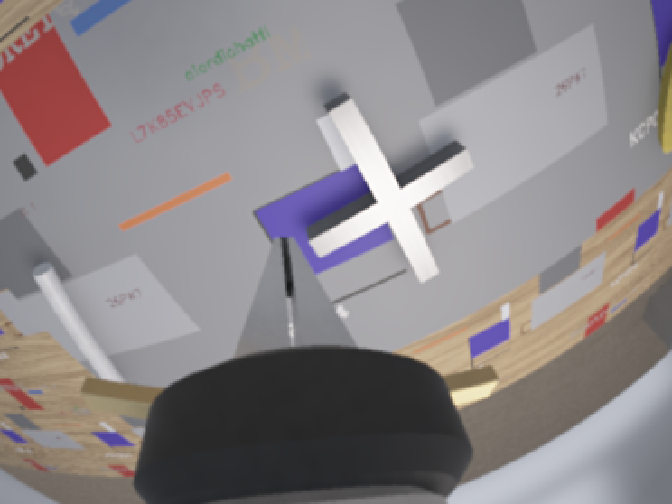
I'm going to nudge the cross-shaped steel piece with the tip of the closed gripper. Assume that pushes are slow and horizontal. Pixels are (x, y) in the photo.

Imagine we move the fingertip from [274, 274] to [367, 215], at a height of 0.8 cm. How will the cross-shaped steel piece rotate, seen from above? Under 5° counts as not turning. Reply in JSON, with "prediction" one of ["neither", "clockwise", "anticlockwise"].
{"prediction": "neither"}

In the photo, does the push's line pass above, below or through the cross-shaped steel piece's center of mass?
Through it
